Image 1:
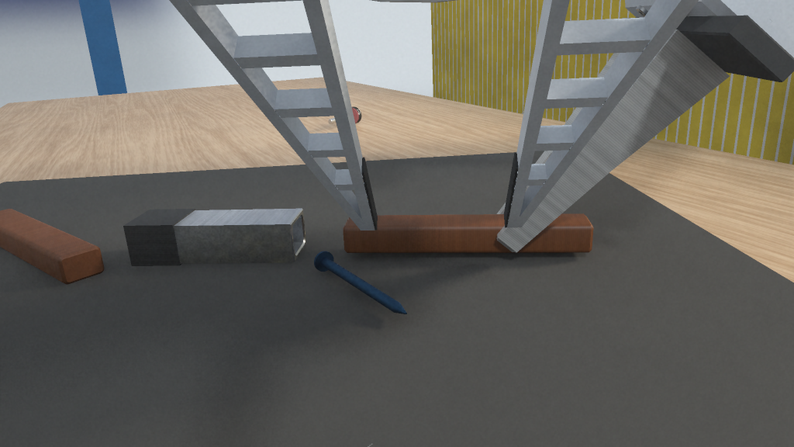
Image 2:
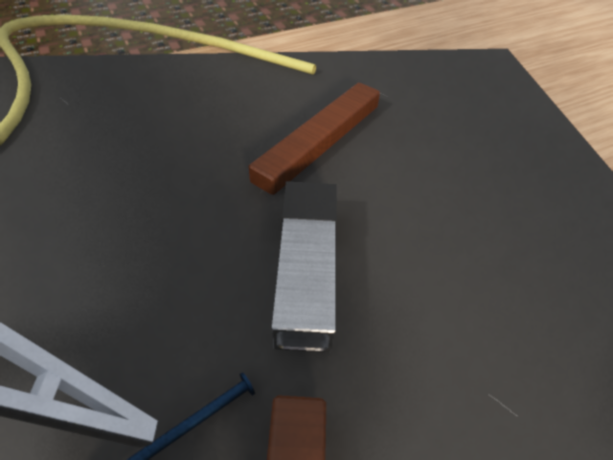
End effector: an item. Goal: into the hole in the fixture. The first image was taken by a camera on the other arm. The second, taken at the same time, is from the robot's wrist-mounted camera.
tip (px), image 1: (346, 233)
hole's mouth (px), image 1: (299, 234)
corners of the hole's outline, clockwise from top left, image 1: (302, 214), (305, 241), (295, 255), (292, 227)
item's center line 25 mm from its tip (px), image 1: (410, 233)
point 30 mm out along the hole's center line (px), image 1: (375, 233)
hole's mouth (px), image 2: (302, 341)
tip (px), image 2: (299, 401)
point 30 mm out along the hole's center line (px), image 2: (297, 443)
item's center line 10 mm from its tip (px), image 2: (297, 439)
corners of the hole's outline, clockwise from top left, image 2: (278, 331), (328, 334), (325, 350), (278, 347)
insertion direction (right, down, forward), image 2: [0.04, -0.76, 0.65]
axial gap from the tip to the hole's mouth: 18.9 mm
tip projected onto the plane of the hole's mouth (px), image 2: (302, 341)
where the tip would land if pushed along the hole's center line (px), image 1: (299, 234)
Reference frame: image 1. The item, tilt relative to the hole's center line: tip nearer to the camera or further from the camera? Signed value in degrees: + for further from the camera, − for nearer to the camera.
0
